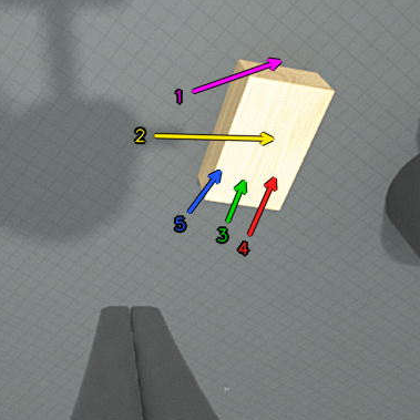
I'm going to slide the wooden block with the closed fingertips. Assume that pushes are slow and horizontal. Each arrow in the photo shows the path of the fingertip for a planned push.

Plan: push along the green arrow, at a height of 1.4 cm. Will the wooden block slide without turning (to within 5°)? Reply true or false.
true
